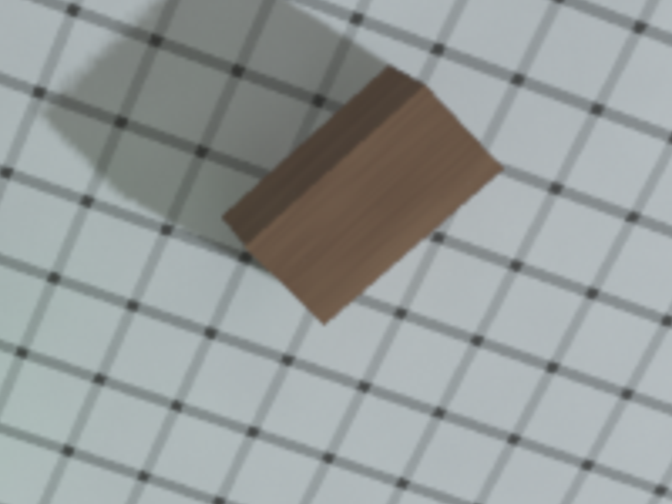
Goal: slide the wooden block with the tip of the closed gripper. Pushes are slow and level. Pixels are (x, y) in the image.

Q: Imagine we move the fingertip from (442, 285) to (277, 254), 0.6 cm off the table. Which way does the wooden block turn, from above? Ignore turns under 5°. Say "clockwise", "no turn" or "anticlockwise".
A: clockwise
